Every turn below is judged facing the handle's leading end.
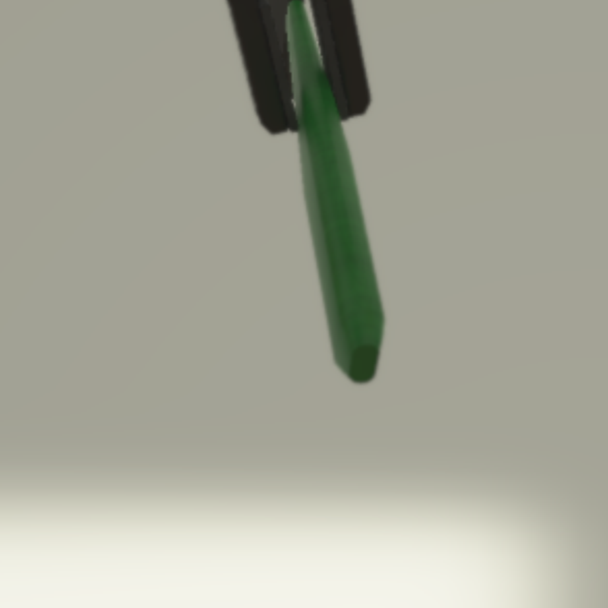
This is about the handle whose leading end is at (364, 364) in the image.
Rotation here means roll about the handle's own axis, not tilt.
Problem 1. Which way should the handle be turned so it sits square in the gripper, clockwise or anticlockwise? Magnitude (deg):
anticlockwise, 16 degrees
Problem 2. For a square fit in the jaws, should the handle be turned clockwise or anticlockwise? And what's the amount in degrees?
anticlockwise, 16 degrees
